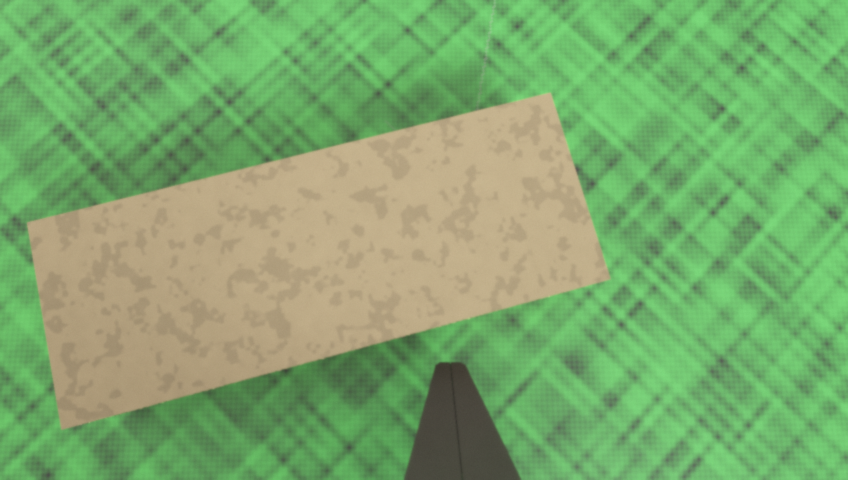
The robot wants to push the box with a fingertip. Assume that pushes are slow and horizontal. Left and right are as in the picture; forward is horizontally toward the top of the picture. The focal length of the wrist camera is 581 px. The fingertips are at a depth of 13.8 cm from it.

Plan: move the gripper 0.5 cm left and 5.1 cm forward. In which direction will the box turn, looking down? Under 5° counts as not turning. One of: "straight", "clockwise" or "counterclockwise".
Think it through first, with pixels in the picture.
The push goes from (449, 371) to (427, 165).
In the picture, it goes mostly up.
The center of mass is at (329, 259).
The push's line passes right of the center of mass.
Pushing up, right of the center of mass, turns it counterclockwise.
Answer: counterclockwise

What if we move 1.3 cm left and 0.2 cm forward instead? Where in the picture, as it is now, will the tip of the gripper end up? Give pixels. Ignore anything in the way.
(393, 361)

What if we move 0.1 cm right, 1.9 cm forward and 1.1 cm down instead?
(450, 295)

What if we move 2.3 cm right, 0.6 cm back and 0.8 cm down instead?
(540, 395)

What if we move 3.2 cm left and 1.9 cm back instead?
(309, 457)
